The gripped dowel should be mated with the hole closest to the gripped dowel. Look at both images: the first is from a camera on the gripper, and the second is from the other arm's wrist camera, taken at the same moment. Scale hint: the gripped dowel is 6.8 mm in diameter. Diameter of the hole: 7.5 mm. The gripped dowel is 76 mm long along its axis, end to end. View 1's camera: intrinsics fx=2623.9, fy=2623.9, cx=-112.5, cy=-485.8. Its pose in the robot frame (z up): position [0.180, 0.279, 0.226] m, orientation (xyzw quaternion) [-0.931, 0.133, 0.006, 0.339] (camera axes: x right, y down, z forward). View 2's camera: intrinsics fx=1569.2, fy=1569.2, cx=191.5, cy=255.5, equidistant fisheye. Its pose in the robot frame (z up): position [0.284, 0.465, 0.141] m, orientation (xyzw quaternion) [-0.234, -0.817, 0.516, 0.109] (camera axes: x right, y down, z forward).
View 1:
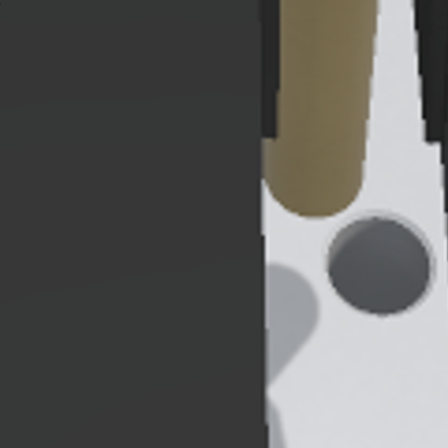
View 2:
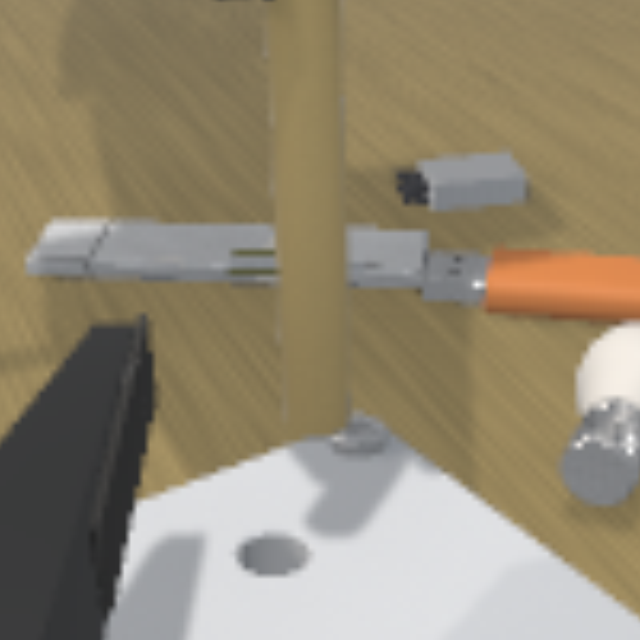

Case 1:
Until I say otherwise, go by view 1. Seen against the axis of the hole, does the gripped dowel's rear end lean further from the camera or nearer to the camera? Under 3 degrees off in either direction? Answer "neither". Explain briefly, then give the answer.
Leading end at (313, 174)
20 mm back along its center line: (320, 36)
If it were straight, that would be at (320, 36)
The difference has a component of 0.0 px nearer to the camera
At about 14.24 px/mm, that's 0.0 / 14.24 = 0.0 mm
Its rear end leans asin(0.0 / 20) = 0° that way
Answer: neither
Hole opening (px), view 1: (378, 263)
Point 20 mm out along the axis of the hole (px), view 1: (391, 141)
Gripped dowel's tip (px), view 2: (317, 421)
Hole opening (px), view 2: (274, 552)
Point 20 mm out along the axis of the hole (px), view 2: (266, 390)
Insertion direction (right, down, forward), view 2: [0.06, 0.89, 0.44]
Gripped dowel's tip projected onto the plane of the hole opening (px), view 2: (320, 541)
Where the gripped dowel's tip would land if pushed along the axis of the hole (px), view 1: (308, 265)
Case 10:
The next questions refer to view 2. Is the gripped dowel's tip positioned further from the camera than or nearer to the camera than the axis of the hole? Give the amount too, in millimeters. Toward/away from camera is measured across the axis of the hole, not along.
Further, 1.5 mm
